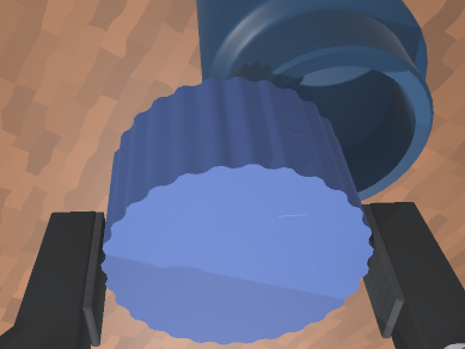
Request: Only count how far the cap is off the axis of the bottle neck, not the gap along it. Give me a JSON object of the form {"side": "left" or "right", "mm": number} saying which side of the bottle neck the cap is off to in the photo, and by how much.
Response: {"side": "left", "mm": 24.5}

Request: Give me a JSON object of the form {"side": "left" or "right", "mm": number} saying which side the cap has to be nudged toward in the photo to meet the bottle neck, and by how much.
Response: {"side": "right", "mm": 24.5}
